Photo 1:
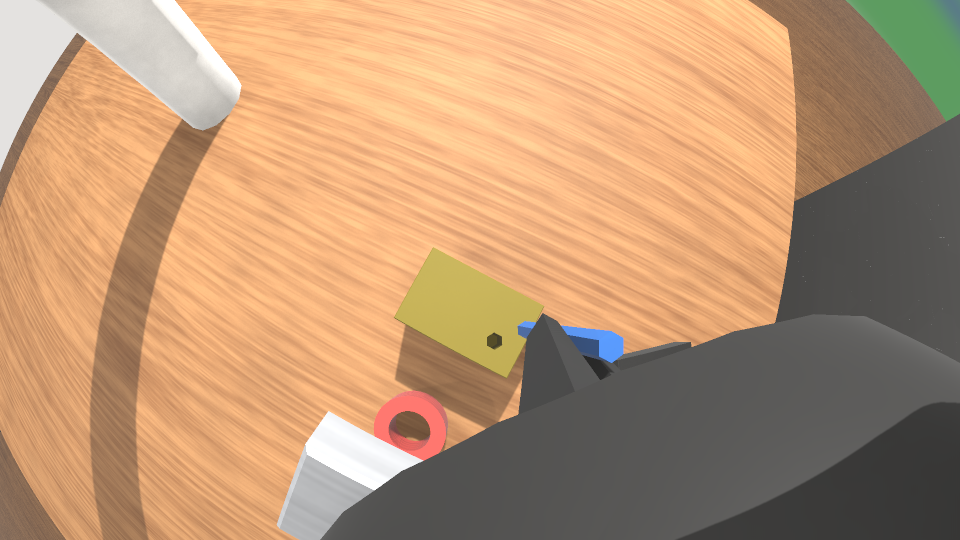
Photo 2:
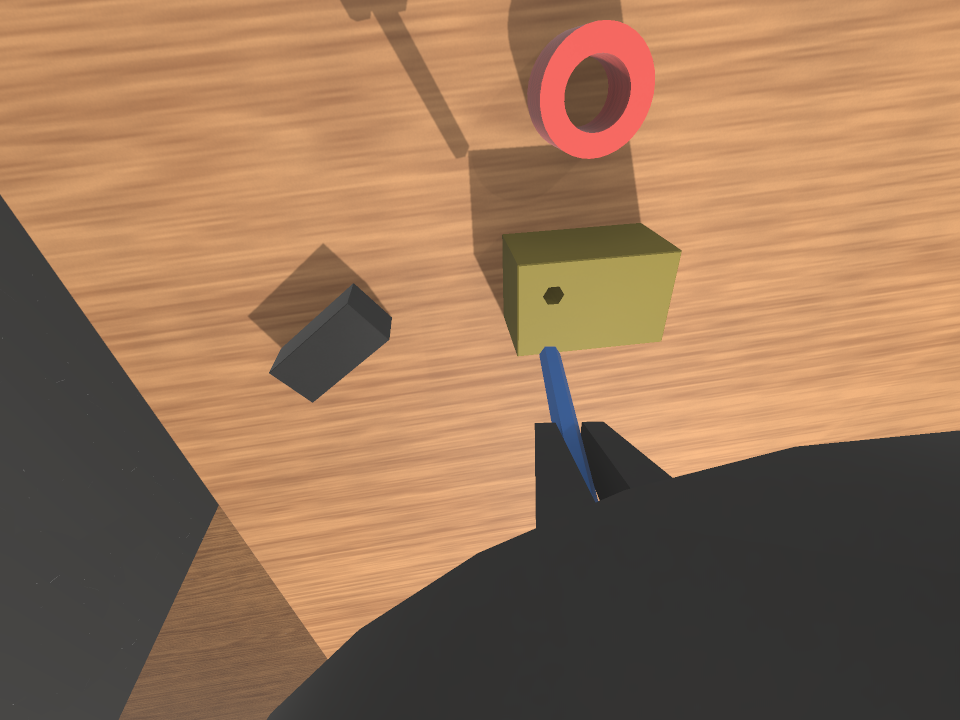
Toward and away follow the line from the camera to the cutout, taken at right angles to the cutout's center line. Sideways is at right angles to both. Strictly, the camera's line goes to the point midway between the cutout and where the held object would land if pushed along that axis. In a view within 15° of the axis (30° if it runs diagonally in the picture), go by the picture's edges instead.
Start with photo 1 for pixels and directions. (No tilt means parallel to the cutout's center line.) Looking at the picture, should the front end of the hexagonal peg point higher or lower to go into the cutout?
lower

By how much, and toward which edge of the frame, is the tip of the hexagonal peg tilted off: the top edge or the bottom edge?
4° toward the top edge

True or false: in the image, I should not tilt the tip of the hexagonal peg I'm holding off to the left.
True

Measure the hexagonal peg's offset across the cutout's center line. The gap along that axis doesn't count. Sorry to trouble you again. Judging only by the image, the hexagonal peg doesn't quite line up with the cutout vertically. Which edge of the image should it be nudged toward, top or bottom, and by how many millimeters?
Bottom, 5.3 mm

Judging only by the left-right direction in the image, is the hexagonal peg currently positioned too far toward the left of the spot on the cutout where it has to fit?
No

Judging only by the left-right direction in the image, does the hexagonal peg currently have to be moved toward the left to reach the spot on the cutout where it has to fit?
Yes
